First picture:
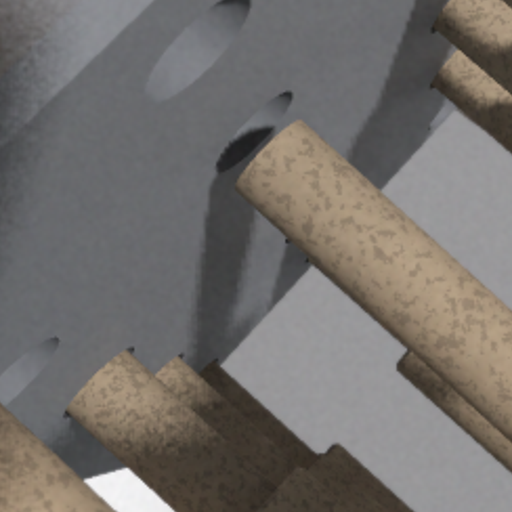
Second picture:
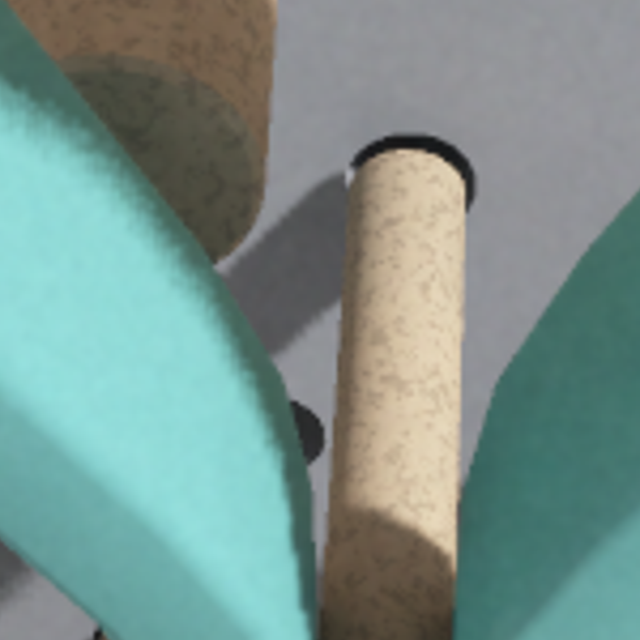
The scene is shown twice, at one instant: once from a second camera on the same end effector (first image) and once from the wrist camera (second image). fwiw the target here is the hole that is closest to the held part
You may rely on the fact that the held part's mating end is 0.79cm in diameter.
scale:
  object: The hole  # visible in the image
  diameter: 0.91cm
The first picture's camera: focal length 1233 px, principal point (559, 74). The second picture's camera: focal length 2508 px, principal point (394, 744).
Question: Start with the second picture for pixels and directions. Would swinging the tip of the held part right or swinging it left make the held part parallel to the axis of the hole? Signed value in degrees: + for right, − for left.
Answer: -1
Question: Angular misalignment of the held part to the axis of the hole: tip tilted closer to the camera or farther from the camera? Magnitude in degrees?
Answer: 1° closer
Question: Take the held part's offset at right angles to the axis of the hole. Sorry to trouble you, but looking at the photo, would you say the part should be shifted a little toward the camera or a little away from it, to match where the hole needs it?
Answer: away
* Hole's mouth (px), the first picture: (254, 131)
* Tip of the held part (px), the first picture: (269, 155)
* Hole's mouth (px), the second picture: (410, 186)
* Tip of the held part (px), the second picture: (407, 195)
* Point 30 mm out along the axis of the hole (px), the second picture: (405, 508)
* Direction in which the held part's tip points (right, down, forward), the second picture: [0.03, -0.81, 0.59]
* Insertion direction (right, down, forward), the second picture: [0.01, -0.80, 0.61]
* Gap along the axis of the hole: 2.5 mm
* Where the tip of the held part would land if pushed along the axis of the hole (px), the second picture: (407, 171)
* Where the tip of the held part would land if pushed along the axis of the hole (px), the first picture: (247, 135)
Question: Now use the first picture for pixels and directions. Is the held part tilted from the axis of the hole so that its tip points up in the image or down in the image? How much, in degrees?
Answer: 1° up
